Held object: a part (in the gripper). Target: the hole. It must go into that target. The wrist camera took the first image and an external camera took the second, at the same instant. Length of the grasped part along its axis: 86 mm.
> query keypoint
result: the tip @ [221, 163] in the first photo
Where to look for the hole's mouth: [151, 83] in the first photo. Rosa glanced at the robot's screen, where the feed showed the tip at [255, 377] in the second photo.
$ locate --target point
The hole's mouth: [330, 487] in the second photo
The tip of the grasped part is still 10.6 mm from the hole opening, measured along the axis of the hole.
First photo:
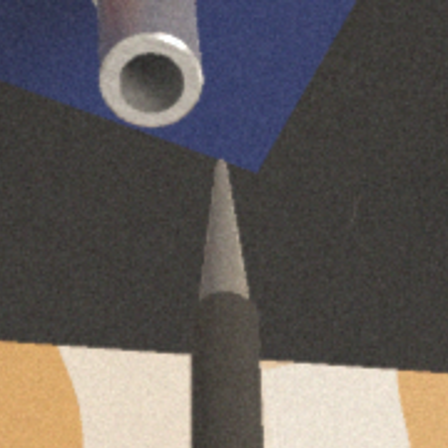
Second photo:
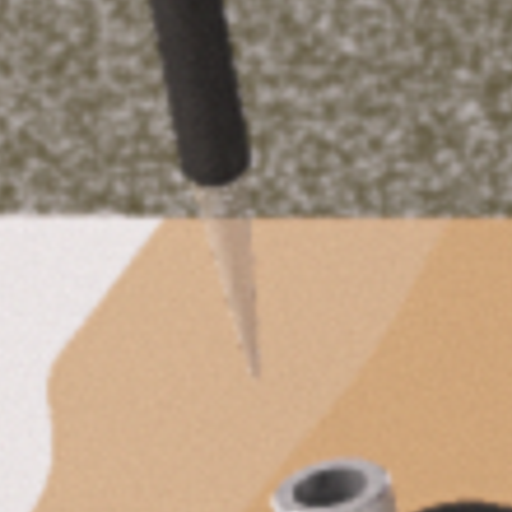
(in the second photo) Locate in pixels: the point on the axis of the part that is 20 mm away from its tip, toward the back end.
[223, 201]
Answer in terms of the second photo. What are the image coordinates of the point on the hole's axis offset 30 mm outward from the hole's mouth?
[266, 225]
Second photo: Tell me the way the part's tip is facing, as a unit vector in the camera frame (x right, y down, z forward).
[0.04, 0.85, 0.53]
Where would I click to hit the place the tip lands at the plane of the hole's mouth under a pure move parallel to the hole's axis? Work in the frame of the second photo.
[278, 467]
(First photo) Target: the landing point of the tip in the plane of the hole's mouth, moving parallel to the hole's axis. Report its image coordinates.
[214, 105]
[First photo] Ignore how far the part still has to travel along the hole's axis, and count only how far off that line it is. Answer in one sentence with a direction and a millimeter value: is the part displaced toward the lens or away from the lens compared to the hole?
It is displaced 3.5 mm away from the lens.
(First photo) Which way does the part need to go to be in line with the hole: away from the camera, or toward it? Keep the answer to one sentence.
It needs to go toward the camera.
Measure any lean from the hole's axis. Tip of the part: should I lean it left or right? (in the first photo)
Left.
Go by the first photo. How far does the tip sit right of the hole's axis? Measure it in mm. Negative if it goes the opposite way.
7.1
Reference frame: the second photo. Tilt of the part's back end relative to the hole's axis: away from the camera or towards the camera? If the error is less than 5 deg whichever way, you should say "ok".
ok
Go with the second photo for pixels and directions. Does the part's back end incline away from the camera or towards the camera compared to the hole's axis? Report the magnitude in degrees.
1 deg towards
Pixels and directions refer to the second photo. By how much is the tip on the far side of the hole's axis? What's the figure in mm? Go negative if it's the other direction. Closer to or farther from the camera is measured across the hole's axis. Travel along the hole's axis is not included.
6.5
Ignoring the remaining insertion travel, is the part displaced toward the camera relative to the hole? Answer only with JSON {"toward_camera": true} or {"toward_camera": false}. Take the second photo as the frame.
{"toward_camera": false}
